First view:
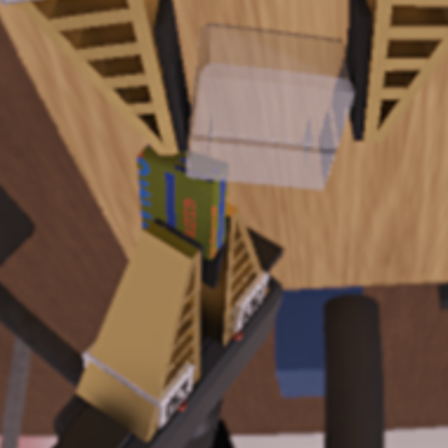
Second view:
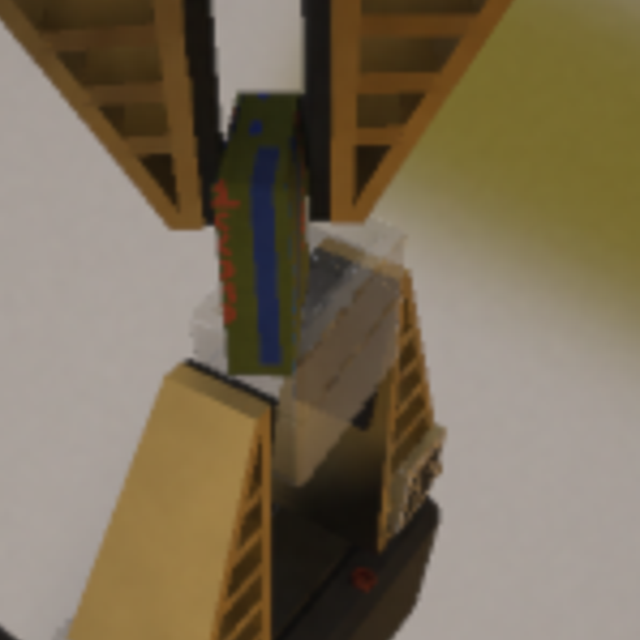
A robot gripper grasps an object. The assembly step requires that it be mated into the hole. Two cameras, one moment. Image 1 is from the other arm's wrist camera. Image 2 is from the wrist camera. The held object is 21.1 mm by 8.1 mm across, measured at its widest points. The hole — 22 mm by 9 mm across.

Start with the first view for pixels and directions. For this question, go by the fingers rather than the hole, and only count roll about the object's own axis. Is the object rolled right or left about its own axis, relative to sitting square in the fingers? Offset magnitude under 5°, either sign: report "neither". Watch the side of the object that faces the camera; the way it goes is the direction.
right
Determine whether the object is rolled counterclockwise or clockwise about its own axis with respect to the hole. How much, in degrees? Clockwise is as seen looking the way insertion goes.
counterclockwise, 26°
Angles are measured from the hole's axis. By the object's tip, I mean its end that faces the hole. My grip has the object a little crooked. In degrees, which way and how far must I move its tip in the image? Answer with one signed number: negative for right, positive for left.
-5°
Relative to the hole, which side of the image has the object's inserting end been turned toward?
Left
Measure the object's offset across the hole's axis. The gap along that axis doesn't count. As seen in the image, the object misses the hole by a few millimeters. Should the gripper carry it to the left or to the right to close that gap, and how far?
To the right, 16.8 mm
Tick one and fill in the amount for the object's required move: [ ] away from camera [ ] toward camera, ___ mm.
Toward camera, 3.8 mm
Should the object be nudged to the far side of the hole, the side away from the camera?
No
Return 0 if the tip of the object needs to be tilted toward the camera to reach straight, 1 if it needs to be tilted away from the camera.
0
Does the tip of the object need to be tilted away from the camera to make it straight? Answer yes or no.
no
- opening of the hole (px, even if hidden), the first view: [254, 156]
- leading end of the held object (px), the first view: [182, 157]
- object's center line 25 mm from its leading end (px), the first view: [183, 229]
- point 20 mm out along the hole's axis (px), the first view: [242, 213]
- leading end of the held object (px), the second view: [270, 322]
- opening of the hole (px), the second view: [301, 271]
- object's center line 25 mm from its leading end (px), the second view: [261, 160]
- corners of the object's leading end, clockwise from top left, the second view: [252, 273], [304, 275], [290, 377], [234, 374]
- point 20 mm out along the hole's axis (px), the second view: [299, 164]
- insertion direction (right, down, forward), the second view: [0.05, 0.55, 0.83]
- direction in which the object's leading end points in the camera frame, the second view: [0.06, 0.64, 0.77]
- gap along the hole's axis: 7.5 mm
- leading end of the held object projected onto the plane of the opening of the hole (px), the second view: [272, 360]
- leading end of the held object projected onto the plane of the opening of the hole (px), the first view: [184, 134]
